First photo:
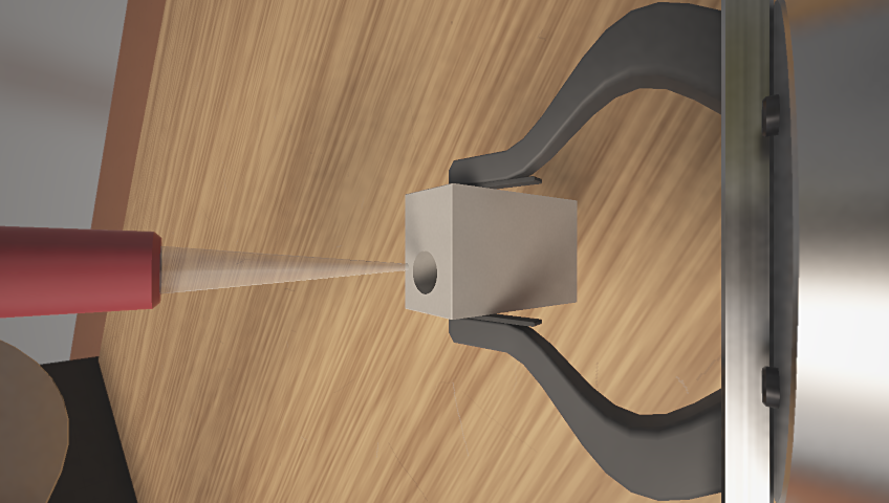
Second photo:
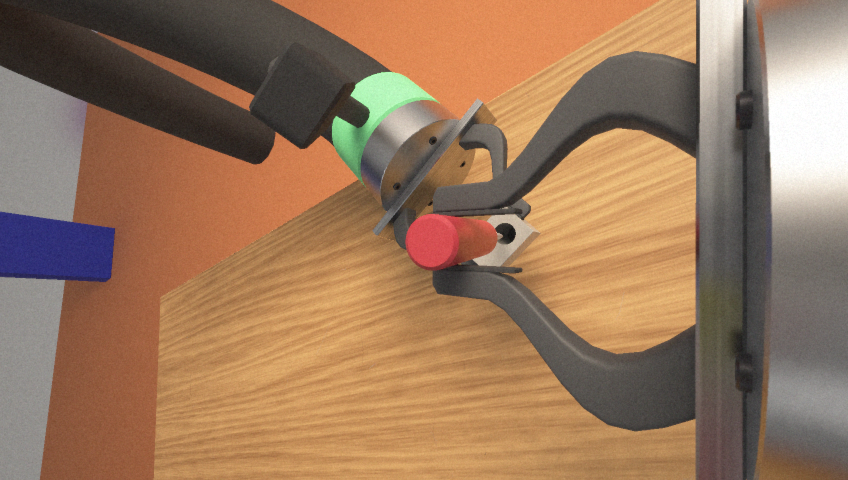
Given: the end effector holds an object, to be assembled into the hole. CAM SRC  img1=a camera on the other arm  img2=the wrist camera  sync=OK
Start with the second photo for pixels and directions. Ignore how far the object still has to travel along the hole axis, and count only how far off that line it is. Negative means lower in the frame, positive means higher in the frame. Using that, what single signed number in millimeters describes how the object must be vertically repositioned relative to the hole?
+1.3 mm

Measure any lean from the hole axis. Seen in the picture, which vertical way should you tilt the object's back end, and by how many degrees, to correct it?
Up, 2°

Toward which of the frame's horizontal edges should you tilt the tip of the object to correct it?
Toward the bottom edge

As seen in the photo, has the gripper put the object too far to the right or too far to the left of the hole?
It has put it too far to the left.

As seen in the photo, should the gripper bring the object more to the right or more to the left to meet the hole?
It should bring it more to the right.

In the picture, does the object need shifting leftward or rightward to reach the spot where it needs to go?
It needs shifting rightward.
